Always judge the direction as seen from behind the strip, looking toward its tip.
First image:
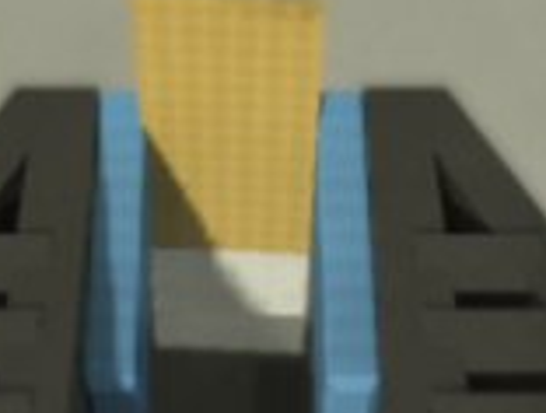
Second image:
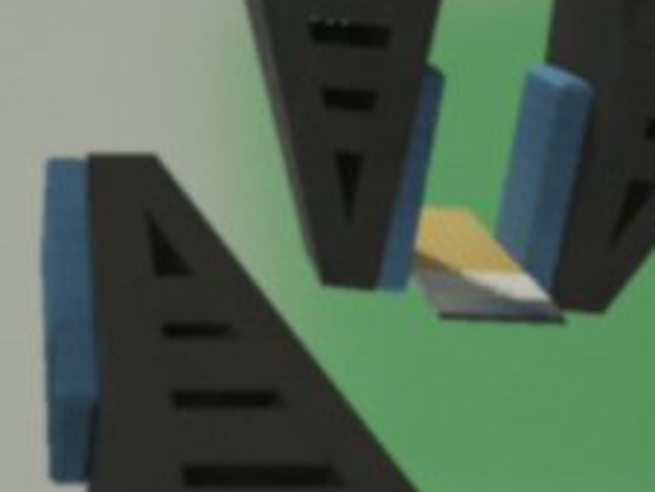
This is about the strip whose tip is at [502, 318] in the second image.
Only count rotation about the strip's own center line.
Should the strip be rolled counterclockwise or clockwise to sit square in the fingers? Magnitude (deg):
counterclockwise, 4°

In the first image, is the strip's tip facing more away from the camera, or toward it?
away
